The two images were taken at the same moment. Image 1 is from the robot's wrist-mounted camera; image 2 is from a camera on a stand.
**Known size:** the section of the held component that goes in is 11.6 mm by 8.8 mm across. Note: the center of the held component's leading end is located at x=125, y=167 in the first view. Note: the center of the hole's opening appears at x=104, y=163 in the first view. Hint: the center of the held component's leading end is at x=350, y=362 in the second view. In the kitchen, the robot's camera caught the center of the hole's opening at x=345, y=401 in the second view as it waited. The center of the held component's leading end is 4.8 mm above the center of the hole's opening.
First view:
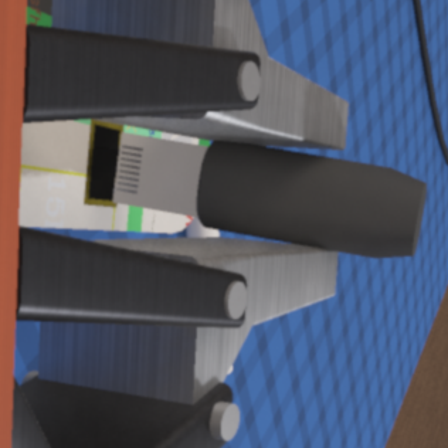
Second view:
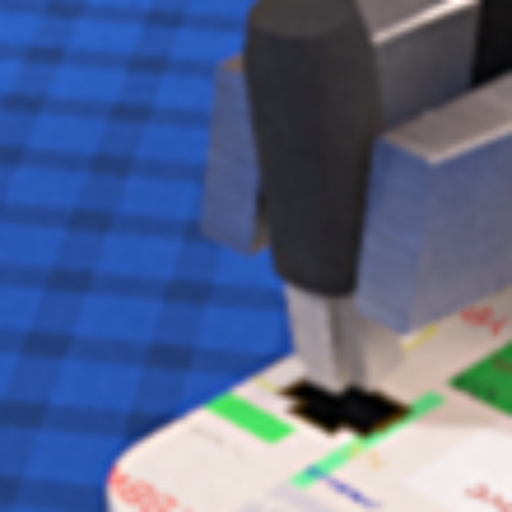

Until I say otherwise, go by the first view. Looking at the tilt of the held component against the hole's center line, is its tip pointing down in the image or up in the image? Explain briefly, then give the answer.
Tip at x=125, y=167
50 mm back along its center line: x=419, y=219
If it were straight, that would be at x=414, y=197
The difference has a component of 22.2 px down in the image
At about 6.4 px/mm, that's 22.2 / 6.4 = 3.5 mm
Its rear end leans asin(3.5 / 50) = 4° that way, so its tip points up in the image
Answer: Up
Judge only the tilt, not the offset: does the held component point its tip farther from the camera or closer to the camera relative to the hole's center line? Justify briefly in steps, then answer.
If it were straight, the held component would be seen about 57° from end-on
It's seen about 66° from end-on
Its rear end leans 66 - 57 = 9° farther from the camera, so its tip points closer to the camera
Answer: Closer
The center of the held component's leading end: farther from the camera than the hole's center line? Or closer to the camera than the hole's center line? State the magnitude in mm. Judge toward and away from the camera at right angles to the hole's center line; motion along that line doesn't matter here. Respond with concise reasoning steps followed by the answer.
The first view: tip at x=125, y=167, hole at x=104, y=163
The second view: tip at x=350, y=362, hole at x=345, y=401
Let g be the gap along the axis, d the offset away from the first view's camera, and s the offset downward in the first view
s ≈ 0.4 mm
In the first view it looks 3.3 mm out along the axis: 0.82 g + 0.57 d = 3.3
In the second view it looks 4.6 mm out along the axis: 0.83 g - 0.44 d + 0.33 s = 4.6
Solving: g = 4.8 mm, d = -1.1 mm
Answer: 1.1 mm closer
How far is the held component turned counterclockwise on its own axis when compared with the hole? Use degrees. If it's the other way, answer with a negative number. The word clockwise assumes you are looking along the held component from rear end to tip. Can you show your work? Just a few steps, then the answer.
Across its tip, its midline runs from x=120, y=202 to x=129, y=133
Matched to the hole, that would run from x=120, y=202 to x=130, y=133
So it's rolled about 2° counterclockwise
Answer: +2
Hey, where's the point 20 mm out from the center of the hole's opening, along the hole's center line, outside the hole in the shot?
x=210, y=174
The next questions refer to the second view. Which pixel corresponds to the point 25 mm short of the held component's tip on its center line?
x=327, y=193
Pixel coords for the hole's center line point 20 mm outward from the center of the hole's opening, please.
x=353, y=259
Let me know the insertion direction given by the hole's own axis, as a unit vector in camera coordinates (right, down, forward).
[-0.04, 0.90, 0.44]
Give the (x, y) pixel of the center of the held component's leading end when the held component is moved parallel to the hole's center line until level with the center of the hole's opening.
x=348, y=396
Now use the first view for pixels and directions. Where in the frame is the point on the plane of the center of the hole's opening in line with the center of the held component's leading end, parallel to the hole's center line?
x=100, y=165
